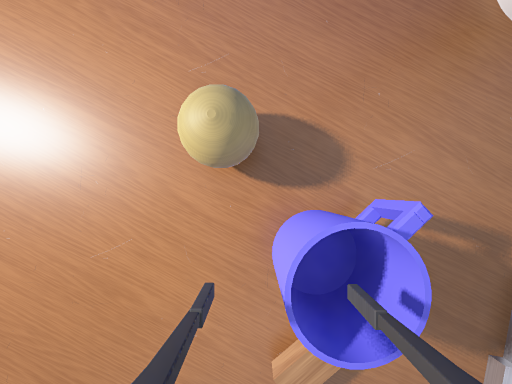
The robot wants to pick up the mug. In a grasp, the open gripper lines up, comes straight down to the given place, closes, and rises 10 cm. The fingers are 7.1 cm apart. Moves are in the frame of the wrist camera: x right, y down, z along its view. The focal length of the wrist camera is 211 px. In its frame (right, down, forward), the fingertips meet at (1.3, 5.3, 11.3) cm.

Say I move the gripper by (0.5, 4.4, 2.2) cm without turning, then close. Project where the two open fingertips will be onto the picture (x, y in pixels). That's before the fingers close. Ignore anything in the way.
(228, 343) and (339, 344)

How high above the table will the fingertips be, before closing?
6.3 cm

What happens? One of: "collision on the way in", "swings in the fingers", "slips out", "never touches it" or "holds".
collision on the way in
